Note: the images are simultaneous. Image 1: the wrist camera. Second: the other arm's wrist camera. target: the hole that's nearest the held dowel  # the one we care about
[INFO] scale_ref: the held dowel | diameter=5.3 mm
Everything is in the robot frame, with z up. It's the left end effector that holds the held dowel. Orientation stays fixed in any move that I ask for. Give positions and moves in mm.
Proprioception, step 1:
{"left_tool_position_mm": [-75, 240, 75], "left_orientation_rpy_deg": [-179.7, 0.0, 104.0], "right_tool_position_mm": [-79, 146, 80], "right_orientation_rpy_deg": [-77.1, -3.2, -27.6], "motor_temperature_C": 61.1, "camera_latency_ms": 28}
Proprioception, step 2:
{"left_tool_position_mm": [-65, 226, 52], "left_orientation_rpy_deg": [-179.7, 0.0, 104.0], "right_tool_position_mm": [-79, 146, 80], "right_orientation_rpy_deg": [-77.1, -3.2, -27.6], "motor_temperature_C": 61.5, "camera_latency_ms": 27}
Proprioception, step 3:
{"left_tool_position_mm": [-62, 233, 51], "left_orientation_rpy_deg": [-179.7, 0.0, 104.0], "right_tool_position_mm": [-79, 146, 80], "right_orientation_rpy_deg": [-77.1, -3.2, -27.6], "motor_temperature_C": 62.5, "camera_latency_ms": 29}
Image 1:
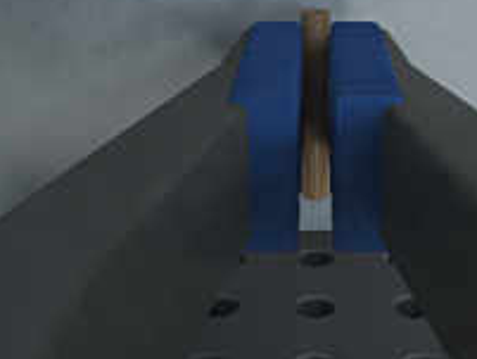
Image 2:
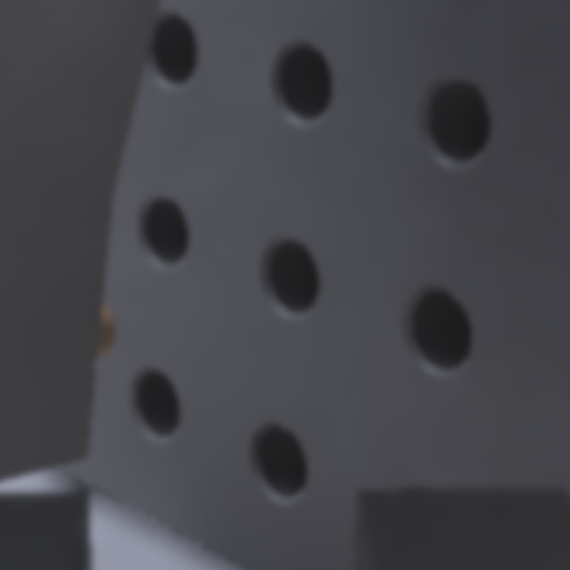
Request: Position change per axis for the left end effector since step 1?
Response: [13, -7, -24]
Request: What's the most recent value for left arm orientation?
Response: [-179.7, 0.0, 104.0]
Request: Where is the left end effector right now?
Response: [-62, 233, 51]
